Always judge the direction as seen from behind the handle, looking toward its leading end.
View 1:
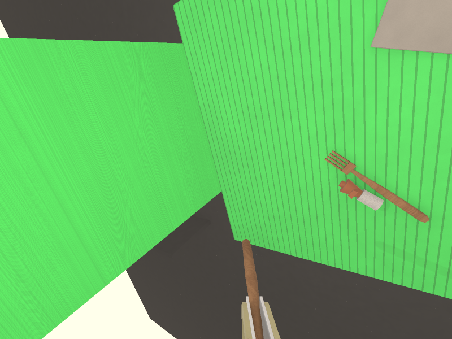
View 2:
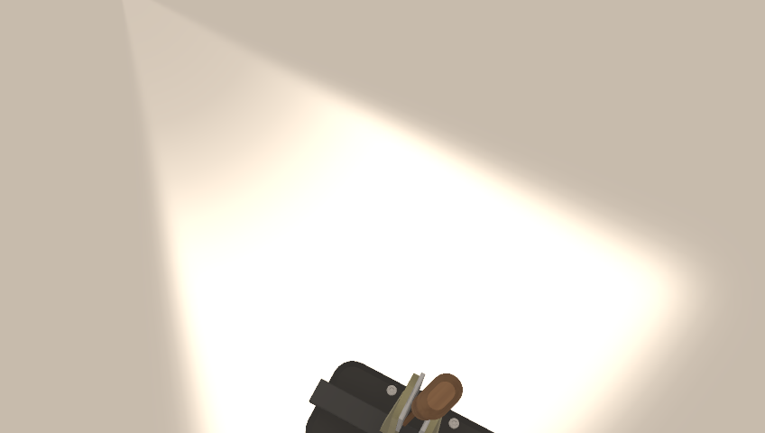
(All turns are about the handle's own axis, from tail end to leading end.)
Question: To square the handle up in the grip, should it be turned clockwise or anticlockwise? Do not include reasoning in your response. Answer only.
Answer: clockwise
